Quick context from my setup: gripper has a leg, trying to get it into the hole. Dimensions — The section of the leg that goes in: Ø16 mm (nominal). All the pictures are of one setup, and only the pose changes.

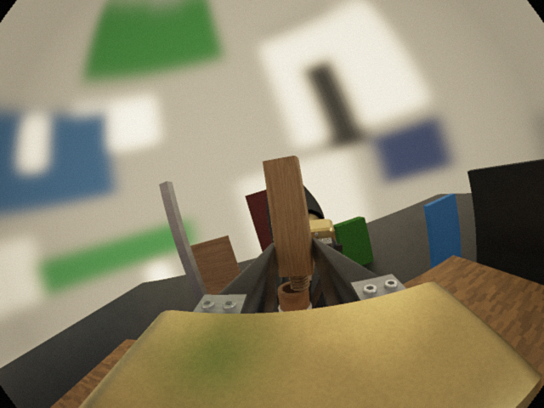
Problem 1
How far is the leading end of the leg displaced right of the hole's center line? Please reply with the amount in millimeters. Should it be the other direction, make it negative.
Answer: 6
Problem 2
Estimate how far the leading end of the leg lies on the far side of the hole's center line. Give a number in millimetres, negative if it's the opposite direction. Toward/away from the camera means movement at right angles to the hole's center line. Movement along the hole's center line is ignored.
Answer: 0
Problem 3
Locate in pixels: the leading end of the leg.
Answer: [300, 286]
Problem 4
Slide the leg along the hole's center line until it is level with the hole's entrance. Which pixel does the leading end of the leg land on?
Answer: [300, 286]
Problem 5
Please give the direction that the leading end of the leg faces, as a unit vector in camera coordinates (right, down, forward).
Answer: [0.16, 0.98, 0.09]

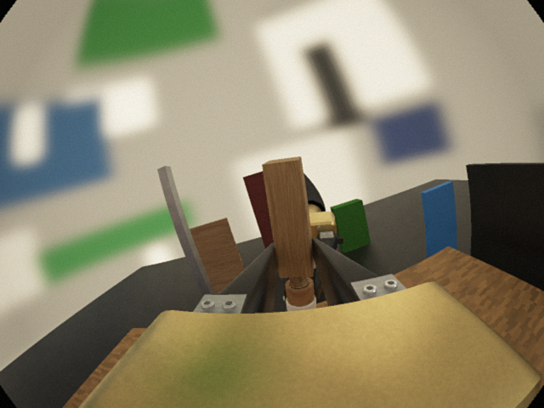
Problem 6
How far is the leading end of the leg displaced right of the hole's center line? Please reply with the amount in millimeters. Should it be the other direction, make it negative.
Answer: 0
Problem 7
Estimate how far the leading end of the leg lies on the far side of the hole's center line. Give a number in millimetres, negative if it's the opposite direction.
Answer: -9
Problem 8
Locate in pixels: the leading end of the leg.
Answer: [299, 282]
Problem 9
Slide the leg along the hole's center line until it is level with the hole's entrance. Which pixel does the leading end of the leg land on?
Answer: [300, 288]
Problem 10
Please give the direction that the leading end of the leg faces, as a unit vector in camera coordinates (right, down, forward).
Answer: [0.16, 0.94, 0.30]

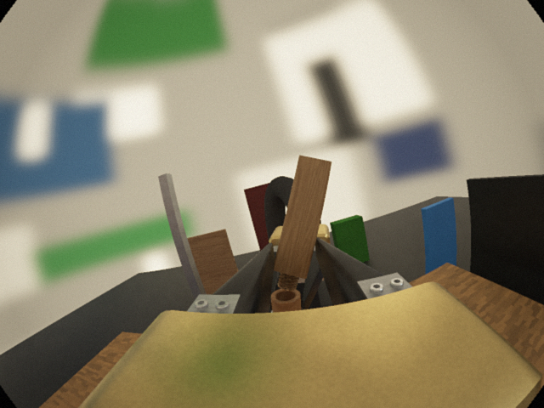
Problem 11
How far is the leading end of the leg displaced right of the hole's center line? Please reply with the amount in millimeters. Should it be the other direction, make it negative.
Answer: 2
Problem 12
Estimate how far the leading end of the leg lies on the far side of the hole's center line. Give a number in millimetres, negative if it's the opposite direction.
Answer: -5
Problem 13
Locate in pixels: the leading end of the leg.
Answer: [286, 286]
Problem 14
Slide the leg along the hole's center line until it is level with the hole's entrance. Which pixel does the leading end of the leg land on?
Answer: [287, 298]
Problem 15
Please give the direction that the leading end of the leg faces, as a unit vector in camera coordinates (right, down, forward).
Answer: [-0.20, 0.98, 0.09]
